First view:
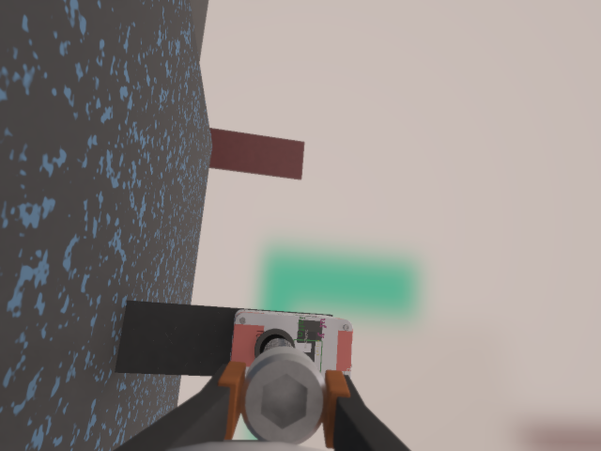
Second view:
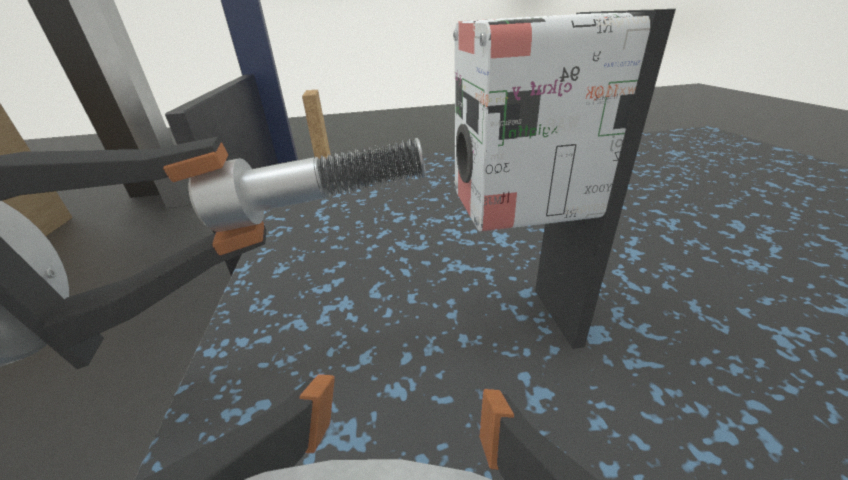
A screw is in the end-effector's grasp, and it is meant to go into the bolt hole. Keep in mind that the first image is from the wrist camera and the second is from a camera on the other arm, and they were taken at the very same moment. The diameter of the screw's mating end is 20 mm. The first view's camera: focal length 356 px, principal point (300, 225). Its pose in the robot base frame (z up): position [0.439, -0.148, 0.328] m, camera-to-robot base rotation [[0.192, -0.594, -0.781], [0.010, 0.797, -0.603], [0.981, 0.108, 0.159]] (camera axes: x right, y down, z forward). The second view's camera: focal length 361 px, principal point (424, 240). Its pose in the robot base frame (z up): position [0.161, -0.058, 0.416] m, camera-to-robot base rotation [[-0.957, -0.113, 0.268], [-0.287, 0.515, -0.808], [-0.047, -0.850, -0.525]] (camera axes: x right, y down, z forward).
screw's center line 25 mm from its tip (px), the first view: (279, 361)
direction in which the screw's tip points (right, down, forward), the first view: [-0.08, 0.20, 0.98]

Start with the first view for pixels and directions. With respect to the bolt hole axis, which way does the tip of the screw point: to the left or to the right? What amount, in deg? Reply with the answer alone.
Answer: 6 degrees right

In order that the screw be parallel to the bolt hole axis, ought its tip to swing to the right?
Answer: no
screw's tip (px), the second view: (421, 157)
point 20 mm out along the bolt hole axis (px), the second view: (421, 158)
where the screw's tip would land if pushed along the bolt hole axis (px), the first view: (275, 349)
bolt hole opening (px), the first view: (275, 350)
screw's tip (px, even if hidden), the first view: (278, 354)
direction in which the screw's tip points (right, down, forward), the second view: [0.98, -0.21, 0.06]
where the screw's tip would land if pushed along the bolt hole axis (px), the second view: (461, 154)
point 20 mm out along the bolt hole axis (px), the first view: (278, 354)

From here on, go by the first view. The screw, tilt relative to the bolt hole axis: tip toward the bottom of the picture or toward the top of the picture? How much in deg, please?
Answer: 0 degrees
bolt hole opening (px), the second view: (462, 154)

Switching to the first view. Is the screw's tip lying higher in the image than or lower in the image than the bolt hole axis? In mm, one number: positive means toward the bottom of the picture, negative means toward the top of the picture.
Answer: 0
